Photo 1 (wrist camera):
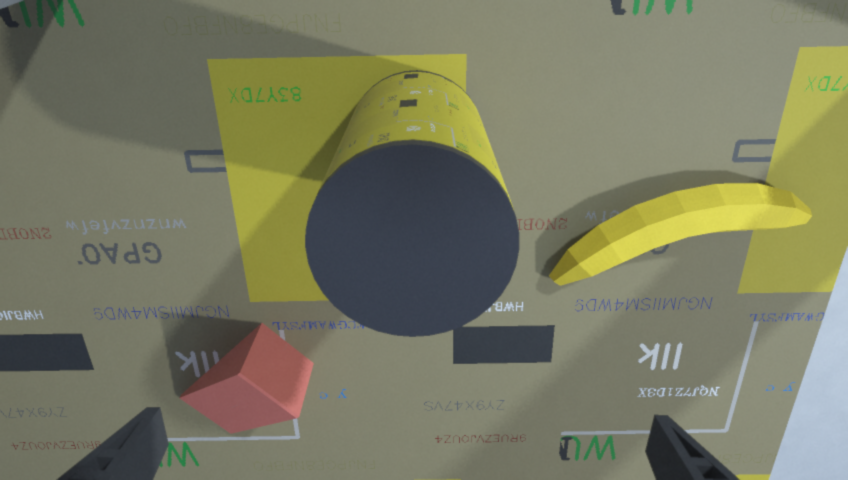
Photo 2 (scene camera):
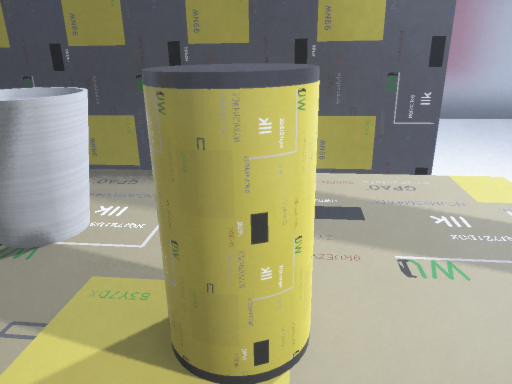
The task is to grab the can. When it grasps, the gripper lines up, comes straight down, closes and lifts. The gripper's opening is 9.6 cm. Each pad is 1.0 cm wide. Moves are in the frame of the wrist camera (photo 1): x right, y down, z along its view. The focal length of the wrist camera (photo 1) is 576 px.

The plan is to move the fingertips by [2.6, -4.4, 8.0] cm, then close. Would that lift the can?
No
